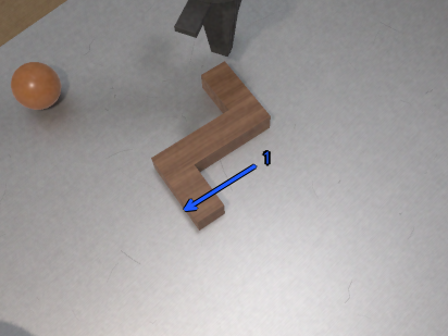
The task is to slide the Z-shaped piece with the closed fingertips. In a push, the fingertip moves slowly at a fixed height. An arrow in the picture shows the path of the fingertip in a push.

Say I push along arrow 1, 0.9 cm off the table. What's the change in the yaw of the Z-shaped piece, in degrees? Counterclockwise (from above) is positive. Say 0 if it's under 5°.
-17
